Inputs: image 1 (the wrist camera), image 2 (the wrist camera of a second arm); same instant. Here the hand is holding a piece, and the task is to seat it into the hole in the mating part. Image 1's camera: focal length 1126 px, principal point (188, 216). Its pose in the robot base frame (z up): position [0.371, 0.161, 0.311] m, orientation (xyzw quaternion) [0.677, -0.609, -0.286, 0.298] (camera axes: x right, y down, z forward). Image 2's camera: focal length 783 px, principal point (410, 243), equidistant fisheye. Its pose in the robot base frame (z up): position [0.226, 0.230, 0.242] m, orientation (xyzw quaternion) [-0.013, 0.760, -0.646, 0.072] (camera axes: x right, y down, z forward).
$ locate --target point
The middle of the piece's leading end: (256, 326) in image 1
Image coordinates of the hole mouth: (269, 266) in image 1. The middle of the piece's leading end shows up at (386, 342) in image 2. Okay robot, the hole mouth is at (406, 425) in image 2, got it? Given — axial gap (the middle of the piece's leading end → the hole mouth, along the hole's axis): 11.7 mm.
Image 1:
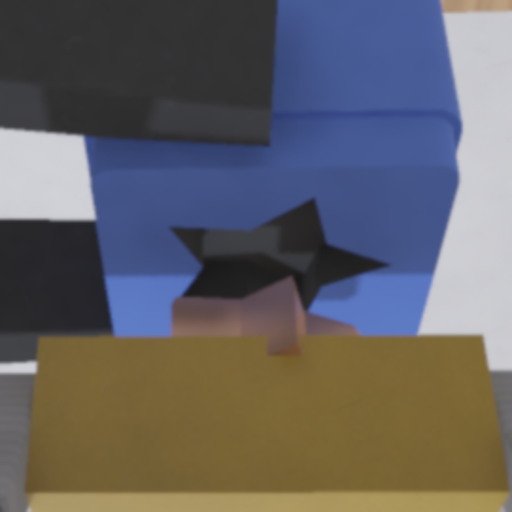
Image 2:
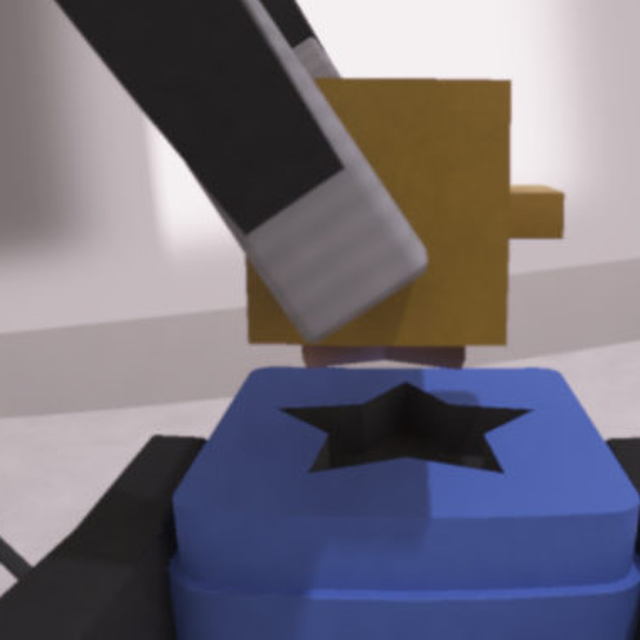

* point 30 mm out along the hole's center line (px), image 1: (277, 453)
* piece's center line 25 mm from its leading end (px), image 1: (262, 493)
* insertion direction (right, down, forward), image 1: [0.01, -0.81, 0.58]
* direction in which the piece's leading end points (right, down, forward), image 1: [0.01, -0.81, 0.58]
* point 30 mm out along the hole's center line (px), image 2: (407, 187)
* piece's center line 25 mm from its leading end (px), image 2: (387, 131)
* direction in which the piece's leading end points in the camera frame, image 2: [-0.01, 0.99, 0.14]
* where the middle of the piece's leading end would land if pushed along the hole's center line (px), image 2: (386, 432)
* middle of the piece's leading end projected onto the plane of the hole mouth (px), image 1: (254, 257)
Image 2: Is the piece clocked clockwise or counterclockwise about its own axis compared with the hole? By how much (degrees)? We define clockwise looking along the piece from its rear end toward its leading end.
clockwise, 0.4 degrees
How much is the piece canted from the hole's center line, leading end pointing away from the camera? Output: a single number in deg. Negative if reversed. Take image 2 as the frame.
0.0
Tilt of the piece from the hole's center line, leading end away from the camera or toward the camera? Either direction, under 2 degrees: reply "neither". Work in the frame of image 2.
neither
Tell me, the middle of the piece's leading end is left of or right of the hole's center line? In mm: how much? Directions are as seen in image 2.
left, 2 mm
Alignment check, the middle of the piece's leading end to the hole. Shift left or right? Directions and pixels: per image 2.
right
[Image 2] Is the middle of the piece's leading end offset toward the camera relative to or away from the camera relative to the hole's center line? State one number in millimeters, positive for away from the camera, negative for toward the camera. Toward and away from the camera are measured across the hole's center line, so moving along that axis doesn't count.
-2
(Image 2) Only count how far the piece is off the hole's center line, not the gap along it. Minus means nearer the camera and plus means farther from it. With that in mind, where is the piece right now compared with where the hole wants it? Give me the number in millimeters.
-2 mm
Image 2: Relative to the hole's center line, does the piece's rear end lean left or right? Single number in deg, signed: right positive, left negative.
0.0
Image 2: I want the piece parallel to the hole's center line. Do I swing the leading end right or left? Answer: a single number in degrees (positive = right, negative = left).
0.0
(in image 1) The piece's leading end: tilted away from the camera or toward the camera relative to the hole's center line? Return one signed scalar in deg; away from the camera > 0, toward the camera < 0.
0.0
